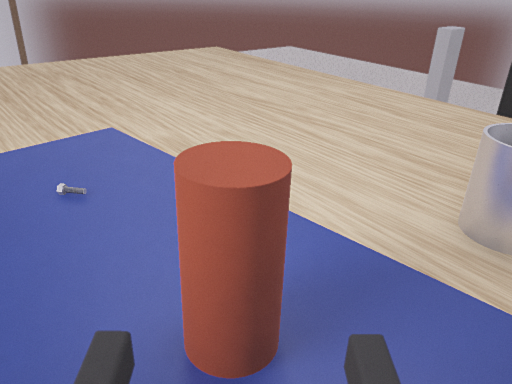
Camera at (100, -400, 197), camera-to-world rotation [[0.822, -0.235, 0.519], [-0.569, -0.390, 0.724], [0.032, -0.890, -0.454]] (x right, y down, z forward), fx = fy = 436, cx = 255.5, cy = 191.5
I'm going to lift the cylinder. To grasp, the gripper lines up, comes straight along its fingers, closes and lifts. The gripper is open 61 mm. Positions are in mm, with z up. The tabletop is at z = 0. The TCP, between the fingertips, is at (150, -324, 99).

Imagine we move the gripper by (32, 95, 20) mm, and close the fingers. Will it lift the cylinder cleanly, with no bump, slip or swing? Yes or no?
No

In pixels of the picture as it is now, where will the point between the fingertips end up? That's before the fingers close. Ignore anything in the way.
(186, 155)

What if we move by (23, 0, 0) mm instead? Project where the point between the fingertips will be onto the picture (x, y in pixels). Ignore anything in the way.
(302, 318)

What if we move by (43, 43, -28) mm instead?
(267, 291)
